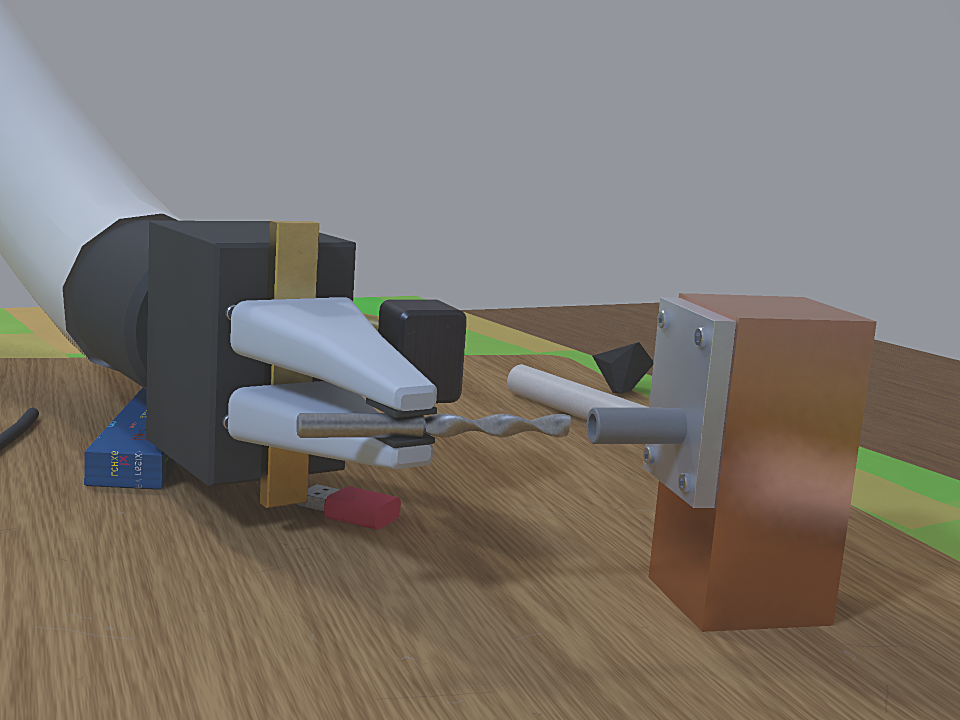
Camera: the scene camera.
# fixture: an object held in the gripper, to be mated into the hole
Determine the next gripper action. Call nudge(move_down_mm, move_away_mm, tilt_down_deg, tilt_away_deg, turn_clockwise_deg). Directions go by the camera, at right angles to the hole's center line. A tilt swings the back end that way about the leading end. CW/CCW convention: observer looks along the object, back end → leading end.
nudge(0.0, 0.0, 0, 0, 0)
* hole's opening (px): (592, 425)
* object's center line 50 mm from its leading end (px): (387, 425)
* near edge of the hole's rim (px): (596, 425)
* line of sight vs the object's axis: 71 degrees
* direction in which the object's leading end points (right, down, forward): [0.96, 0.01, 0.26]
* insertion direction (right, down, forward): [0.96, 0.01, 0.26]
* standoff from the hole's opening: 7.0 mm
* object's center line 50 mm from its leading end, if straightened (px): (387, 425)
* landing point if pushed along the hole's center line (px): (592, 425)
